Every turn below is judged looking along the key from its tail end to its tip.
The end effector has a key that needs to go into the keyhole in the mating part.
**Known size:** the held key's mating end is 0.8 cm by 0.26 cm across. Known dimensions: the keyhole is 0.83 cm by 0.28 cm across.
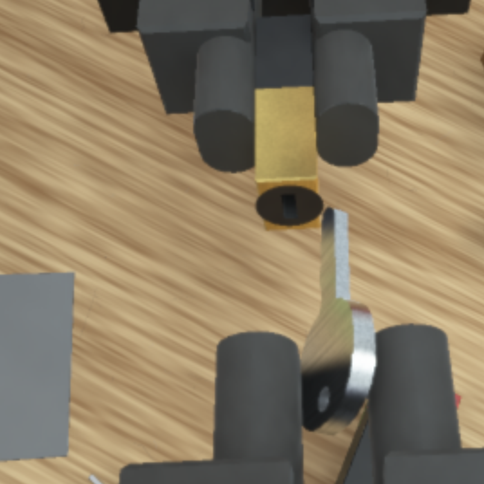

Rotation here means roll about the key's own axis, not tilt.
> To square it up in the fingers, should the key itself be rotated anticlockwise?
yes
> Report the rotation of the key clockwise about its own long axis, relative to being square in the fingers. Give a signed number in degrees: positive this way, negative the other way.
+27
